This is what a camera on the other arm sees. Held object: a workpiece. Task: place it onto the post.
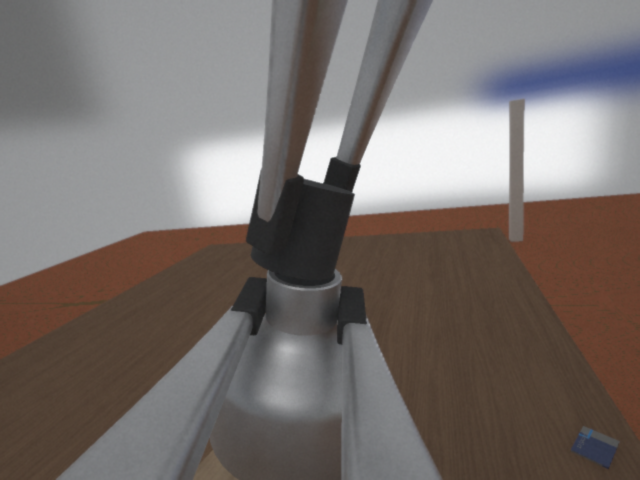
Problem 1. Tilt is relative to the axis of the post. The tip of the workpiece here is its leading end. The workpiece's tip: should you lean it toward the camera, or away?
away
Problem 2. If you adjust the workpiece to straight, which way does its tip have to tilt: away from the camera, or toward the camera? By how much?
Away from the camera, 4 degrees
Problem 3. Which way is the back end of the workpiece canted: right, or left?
It's canted right.
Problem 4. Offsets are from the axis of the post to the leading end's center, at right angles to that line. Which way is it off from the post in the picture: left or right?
Left
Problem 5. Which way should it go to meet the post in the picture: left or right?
Right
